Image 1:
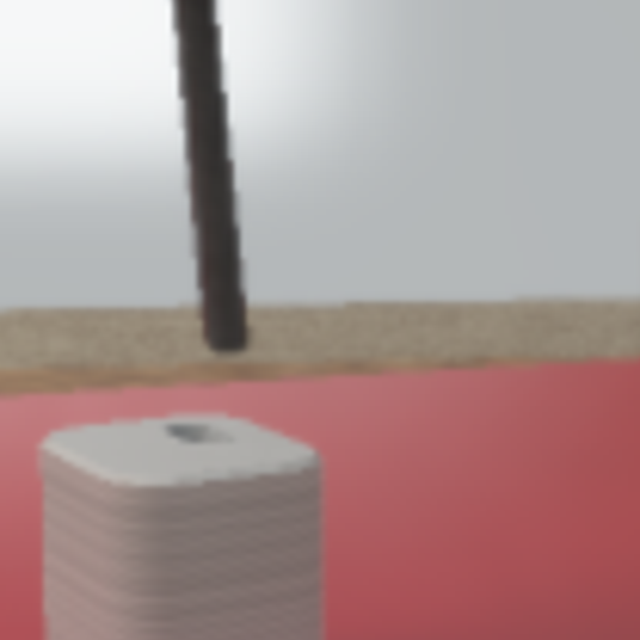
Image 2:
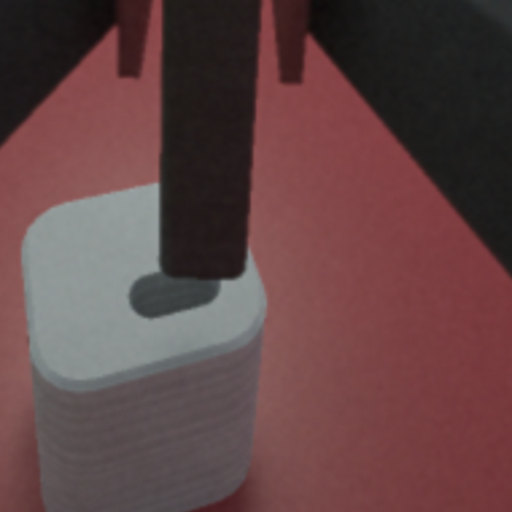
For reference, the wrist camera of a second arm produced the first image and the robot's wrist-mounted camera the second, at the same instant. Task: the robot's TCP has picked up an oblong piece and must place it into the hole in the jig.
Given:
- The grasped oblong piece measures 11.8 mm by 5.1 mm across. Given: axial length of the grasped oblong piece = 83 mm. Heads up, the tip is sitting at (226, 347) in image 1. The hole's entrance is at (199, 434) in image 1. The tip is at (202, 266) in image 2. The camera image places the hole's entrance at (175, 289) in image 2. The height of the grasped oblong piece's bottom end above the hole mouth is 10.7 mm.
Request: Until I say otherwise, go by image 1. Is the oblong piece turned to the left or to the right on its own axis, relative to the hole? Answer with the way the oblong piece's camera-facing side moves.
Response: Left

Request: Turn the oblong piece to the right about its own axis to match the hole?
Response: Yes

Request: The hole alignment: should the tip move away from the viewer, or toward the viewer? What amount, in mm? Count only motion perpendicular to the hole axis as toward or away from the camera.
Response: Toward, 4.3 mm

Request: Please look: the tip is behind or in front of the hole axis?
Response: Behind
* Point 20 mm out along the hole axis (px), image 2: (178, 189)
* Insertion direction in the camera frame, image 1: [0.00, 0.99, 0.17]
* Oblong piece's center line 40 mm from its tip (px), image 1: (197, 40)

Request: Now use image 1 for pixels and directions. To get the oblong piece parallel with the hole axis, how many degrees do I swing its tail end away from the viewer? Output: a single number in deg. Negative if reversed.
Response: 1

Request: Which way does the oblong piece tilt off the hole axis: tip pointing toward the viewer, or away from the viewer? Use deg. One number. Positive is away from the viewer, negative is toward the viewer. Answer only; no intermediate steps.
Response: 1
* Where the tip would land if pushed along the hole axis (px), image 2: (199, 319)
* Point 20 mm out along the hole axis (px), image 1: (198, 281)

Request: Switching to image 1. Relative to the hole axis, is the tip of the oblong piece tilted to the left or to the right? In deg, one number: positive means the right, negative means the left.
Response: 5

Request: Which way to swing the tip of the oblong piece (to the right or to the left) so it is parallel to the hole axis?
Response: Left
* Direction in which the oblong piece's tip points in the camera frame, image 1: [0.09, 0.98, 0.19]
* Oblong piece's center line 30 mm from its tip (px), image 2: (209, 78)
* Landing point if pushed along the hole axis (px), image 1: (227, 426)

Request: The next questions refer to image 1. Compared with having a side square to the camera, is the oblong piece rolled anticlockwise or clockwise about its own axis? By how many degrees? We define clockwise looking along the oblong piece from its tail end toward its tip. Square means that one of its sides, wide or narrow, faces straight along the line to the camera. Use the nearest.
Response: Unclear from this view: somewhere between 21° clockwise and 11° anticlockwise. I'd look again from closer, or from another side.
